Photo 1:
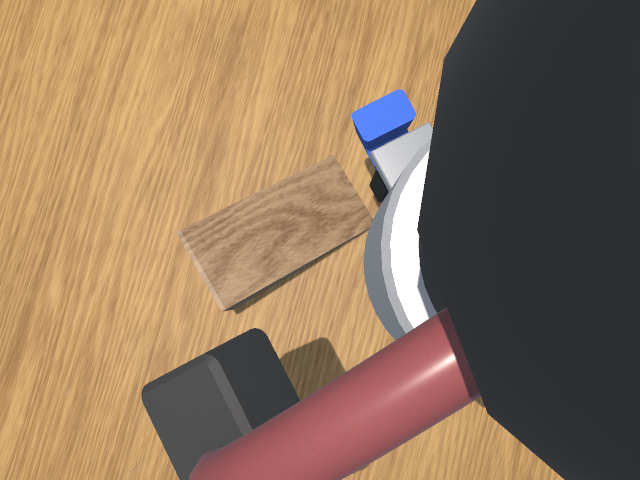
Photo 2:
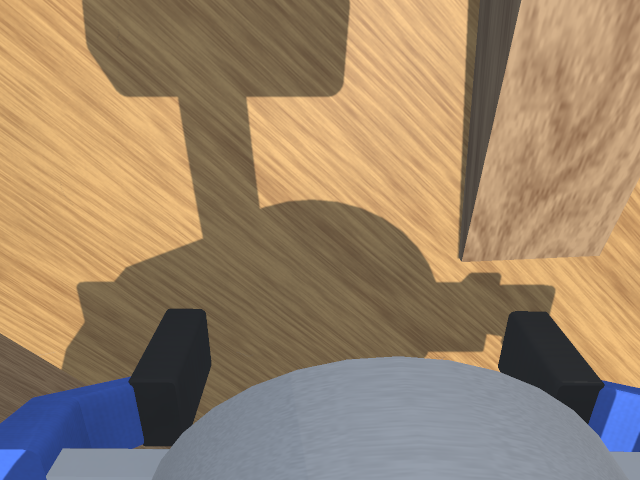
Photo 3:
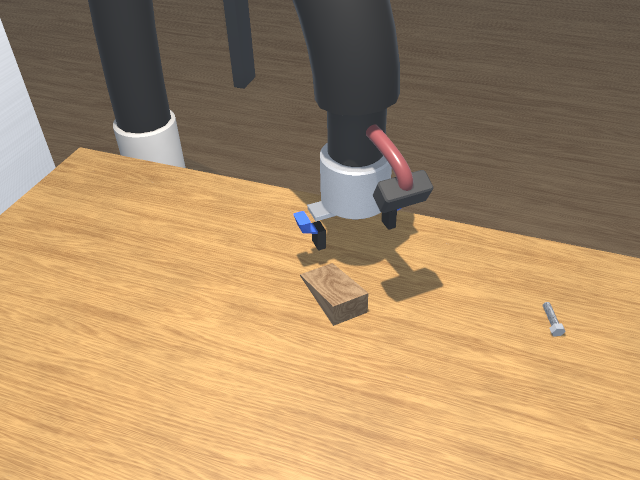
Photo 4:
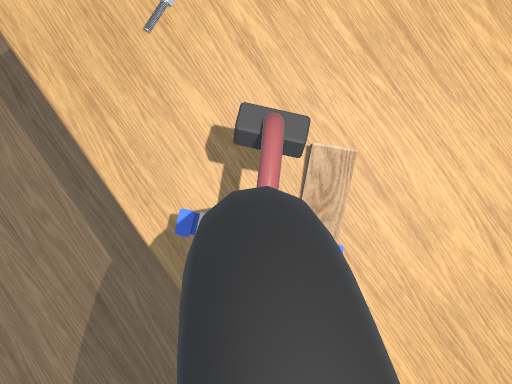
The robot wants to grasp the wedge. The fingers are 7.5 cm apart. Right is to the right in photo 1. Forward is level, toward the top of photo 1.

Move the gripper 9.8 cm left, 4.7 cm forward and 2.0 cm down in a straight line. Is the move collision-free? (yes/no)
no
